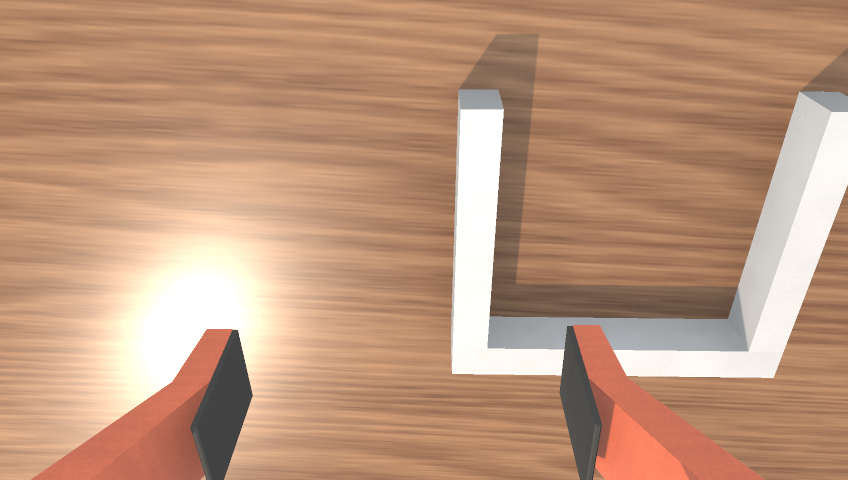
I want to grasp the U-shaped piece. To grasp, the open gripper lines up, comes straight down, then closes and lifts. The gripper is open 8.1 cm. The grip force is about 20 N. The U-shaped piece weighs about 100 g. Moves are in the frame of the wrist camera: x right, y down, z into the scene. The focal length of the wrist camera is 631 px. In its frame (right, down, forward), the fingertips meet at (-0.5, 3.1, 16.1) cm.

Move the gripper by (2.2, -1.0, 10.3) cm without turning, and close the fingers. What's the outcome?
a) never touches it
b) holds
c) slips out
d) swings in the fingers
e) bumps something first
b

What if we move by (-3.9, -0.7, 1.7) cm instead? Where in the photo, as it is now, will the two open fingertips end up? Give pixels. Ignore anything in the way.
(125, 325) and (410, 322)

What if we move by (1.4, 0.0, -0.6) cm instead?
(296, 367) and (625, 364)

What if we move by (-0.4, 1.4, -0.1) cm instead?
(229, 420) and (548, 417)

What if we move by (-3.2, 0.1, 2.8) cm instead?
(164, 348) and (433, 346)

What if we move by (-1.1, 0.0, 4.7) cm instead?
(251, 335) and (496, 333)

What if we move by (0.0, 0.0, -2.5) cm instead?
(213, 385) and (588, 382)

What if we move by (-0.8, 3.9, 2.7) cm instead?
(244, 474) and (516, 473)

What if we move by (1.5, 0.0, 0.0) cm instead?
(305, 363) and (623, 360)
